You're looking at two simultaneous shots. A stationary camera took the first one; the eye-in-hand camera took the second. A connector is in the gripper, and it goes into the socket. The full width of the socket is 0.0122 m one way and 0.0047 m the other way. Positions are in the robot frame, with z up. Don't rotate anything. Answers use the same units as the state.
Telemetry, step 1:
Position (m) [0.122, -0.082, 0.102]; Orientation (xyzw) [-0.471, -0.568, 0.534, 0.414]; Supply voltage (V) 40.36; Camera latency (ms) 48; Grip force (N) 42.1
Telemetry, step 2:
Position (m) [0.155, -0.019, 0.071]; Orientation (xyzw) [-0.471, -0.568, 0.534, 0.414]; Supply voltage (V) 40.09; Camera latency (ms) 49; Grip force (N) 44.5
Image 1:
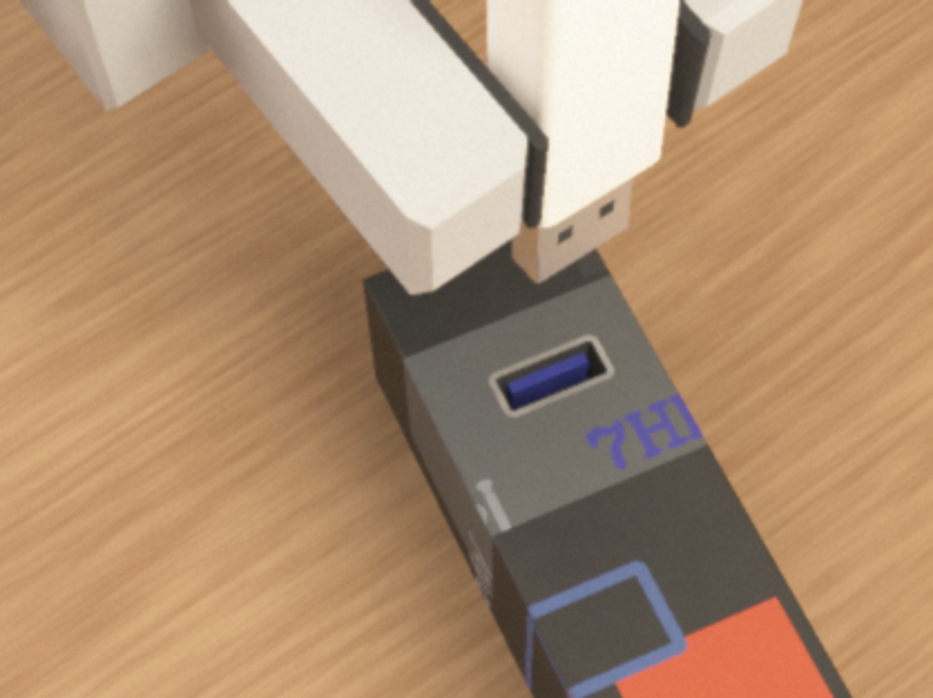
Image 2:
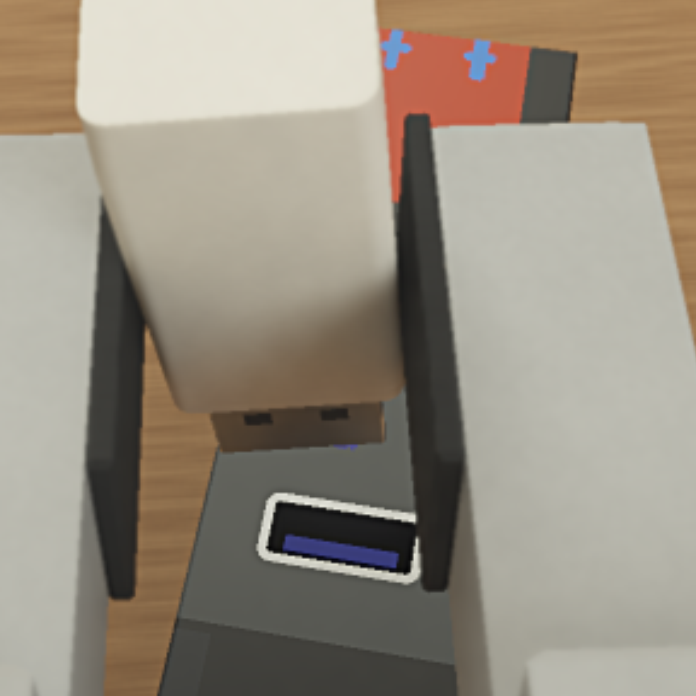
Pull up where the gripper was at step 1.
[0.122, -0.082, 0.102]
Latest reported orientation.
[-0.471, -0.568, 0.534, 0.414]
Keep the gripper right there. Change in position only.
[0.000, 0.000, 0.000]
